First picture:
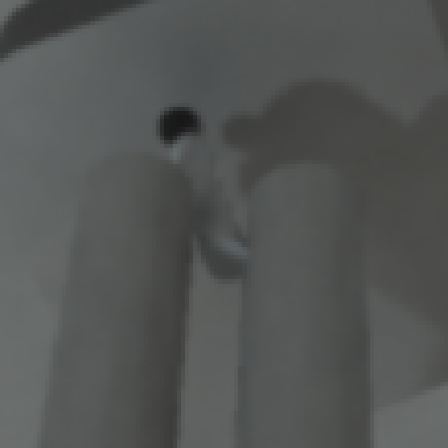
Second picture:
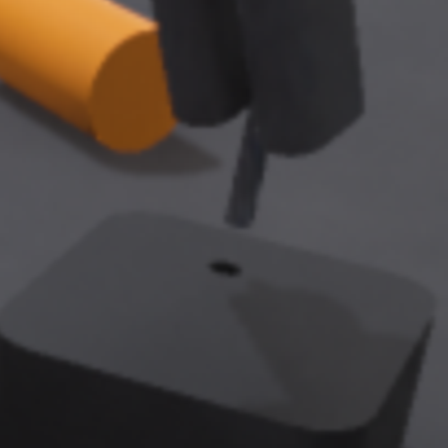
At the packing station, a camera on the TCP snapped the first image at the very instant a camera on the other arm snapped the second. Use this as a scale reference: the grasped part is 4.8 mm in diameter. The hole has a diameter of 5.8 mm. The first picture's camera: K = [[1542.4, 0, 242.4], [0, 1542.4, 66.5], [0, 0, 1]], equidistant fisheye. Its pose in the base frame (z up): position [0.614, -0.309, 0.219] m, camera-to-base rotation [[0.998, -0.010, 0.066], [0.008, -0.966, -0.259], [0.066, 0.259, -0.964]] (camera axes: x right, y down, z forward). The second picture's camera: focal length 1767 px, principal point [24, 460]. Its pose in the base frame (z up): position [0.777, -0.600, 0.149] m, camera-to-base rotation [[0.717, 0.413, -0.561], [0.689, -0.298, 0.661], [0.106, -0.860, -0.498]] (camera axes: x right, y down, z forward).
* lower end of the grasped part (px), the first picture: [190, 151]
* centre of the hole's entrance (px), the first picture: [180, 127]
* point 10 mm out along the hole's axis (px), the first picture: [182, 152]
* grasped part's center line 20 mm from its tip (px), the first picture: [213, 218]
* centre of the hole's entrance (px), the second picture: [225, 268]
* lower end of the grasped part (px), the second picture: [238, 221]
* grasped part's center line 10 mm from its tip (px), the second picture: [250, 168]
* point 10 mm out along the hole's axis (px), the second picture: [235, 214]
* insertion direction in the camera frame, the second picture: [-0.11, 0.86, 0.50]
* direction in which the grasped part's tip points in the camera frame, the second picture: [-0.13, 0.80, 0.59]
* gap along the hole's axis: 9 mm
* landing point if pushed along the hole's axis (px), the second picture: [229, 271]
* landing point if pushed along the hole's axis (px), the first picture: [188, 129]
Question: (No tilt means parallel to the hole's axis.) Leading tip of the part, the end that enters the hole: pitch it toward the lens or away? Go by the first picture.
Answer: Away
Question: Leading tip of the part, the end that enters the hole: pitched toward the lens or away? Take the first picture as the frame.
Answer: Toward the lens
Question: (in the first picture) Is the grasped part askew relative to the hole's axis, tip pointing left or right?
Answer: left
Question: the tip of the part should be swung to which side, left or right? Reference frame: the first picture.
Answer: right
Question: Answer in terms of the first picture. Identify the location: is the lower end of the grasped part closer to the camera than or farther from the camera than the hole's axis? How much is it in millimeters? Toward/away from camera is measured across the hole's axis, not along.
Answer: 0 mm
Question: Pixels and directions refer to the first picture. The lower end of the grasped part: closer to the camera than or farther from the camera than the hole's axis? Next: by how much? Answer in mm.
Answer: 0 mm
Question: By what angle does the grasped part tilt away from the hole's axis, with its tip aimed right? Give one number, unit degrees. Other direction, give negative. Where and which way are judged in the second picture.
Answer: -2.3
